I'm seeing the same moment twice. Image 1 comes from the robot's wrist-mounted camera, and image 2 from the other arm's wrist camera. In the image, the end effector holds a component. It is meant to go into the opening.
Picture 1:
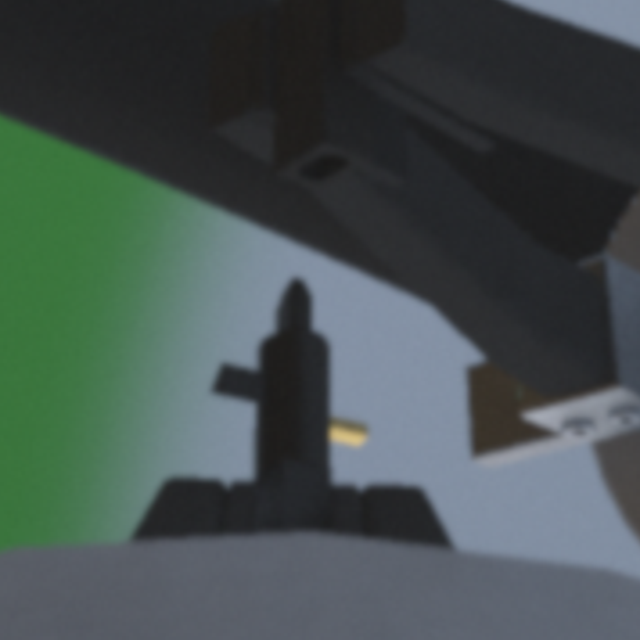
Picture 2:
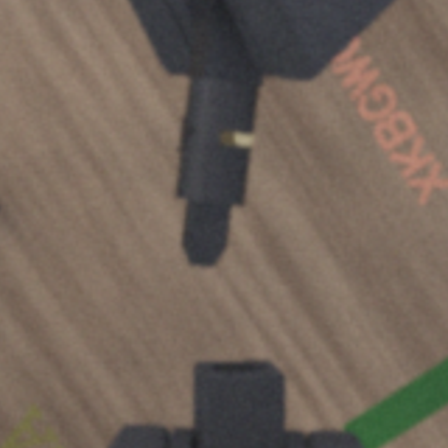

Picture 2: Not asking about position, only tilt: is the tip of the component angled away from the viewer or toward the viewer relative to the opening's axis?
Toward

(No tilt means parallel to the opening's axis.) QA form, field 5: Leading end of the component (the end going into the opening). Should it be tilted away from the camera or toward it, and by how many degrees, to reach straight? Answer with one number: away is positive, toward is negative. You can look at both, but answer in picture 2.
5.2°

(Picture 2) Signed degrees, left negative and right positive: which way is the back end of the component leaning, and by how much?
+6.5°

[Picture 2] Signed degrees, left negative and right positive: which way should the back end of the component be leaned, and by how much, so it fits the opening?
-6.5°

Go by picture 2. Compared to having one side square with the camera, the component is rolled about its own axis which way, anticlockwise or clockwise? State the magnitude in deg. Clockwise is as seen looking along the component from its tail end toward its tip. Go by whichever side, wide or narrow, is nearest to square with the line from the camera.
Can't tell exactly from this view: somewhere between 5.0° anticlockwise and 33.0° anticlockwise. A closer look or another angle would help.

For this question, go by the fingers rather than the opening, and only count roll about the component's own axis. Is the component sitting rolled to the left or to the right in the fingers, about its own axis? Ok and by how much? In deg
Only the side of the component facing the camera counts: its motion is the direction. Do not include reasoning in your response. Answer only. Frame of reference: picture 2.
Left, 22.5°

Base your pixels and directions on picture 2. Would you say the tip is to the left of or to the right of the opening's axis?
Left

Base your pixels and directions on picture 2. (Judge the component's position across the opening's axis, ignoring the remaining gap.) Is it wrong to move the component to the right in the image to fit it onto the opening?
No

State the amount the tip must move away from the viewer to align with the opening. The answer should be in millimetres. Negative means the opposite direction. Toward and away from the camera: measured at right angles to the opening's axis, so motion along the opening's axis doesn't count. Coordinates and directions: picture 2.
1
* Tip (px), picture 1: (294, 285)
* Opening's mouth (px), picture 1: (322, 167)
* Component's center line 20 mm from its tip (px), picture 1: (291, 476)
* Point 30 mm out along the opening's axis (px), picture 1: (315, 464)
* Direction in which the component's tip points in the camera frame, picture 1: [0.02, -0.71, 0.70]
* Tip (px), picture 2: (201, 266)
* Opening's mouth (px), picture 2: (239, 366)
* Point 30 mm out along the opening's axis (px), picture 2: (242, 96)
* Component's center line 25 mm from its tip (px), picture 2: (229, 43)
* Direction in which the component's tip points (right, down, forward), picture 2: [-0.13, 0.98, -0.15]
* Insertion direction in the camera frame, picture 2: [-0.01, 1.00, -0.06]
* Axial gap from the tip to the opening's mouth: 11 mm
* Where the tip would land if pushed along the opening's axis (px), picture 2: (199, 368)
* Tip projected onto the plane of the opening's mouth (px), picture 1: (297, 184)
